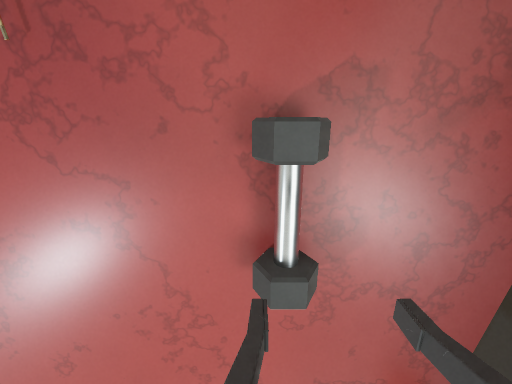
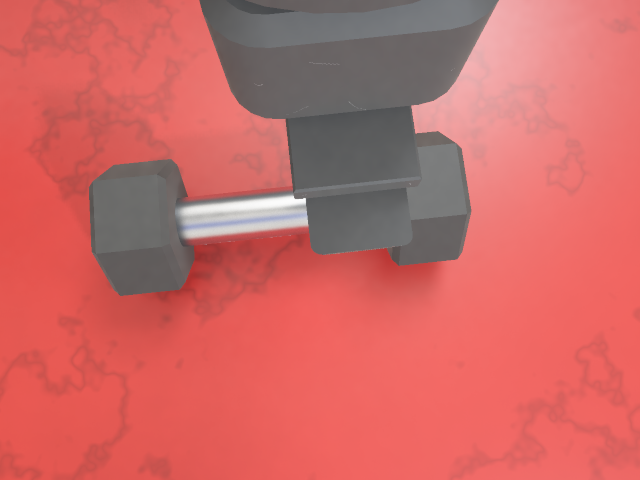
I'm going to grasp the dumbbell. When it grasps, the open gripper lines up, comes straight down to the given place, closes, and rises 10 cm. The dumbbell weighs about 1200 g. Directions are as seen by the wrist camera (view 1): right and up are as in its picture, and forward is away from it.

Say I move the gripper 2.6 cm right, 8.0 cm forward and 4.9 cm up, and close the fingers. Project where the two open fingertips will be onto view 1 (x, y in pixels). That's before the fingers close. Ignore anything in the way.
(290, 211) and (370, 211)

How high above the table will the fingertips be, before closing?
3.0 cm

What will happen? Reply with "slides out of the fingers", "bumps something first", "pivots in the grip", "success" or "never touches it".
bumps something first

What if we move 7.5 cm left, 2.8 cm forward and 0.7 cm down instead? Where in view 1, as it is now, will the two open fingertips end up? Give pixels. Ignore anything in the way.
(155, 297) and (261, 297)

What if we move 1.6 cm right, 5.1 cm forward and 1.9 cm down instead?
(284, 300) and (376, 300)
